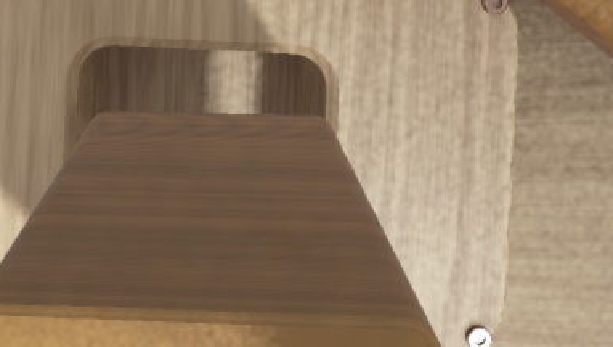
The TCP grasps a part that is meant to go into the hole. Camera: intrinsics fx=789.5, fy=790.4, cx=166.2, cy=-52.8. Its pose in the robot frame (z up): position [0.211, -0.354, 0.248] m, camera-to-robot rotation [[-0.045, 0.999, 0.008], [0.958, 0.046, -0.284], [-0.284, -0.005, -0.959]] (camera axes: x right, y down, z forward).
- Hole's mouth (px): (198, 176)
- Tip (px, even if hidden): (209, 232)
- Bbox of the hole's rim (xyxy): [66, 44, 330, 308]
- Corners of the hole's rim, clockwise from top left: (78, 44), (330, 56), (318, 308), (66, 296)
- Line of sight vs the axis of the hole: 17°
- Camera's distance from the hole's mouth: 15.9 cm
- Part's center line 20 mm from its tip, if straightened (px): (215, 283)
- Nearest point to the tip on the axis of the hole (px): (201, 208)
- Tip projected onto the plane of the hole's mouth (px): (205, 198)
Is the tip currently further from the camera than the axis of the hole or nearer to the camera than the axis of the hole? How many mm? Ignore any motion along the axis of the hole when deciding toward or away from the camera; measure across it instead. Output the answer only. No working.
4.2 mm further
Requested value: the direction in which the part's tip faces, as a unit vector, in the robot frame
[-0.04, -0.22, -0.98]
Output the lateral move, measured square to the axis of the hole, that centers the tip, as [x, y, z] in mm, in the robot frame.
[-4.0, -1.6, 0.4]
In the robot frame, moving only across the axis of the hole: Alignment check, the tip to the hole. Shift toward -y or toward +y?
-y
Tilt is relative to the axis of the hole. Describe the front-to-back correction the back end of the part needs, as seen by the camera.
Leaning toward the camera
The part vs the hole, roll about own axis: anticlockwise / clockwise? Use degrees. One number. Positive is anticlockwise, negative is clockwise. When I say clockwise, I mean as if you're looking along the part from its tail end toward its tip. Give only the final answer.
3
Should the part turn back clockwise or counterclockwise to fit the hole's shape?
clockwise
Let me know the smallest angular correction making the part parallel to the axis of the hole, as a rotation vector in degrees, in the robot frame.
[-3, -2, 1]
